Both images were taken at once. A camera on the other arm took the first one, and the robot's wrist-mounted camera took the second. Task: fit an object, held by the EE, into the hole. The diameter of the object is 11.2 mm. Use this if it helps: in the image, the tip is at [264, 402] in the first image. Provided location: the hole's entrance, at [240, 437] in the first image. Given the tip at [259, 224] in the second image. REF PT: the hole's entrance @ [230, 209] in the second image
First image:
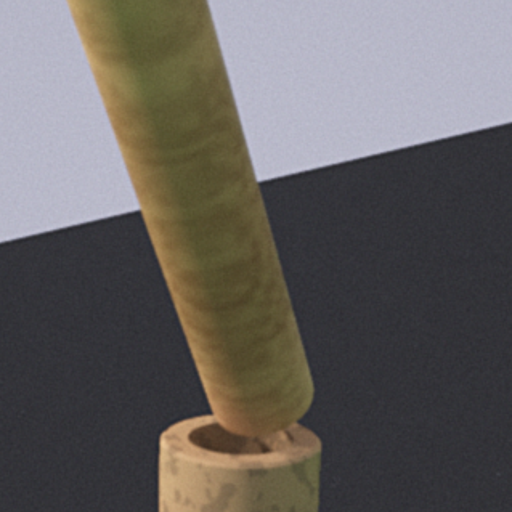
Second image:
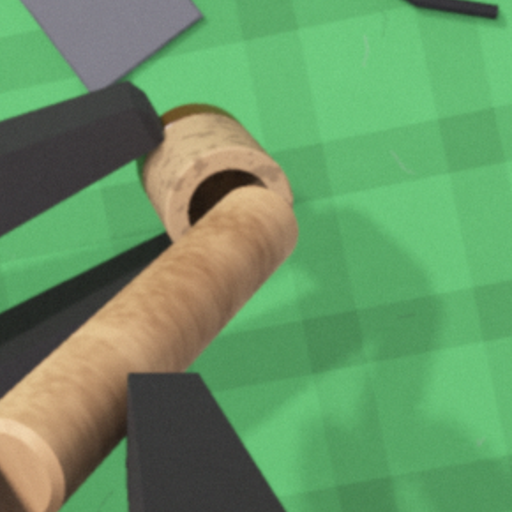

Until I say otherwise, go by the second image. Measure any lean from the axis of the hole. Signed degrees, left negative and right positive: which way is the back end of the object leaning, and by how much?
-33°

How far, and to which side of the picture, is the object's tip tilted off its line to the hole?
33° to the right

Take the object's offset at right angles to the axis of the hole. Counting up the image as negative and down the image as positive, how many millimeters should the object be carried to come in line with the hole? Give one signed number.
-1.0 mm

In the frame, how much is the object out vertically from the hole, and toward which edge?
1.0 mm, toward the bottom edge

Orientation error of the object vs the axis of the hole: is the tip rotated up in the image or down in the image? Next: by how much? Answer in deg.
Up, 3 degrees
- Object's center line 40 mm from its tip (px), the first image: [170, 103]
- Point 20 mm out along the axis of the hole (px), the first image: [246, 255]
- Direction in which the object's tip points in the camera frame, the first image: [0.21, 0.69, 0.70]
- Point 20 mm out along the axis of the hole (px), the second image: [267, 262]
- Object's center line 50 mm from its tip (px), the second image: [98, 385]
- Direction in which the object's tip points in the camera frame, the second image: [0.47, -0.30, 0.83]
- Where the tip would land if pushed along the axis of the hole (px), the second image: [252, 216]
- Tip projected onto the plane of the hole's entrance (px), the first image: [263, 432]
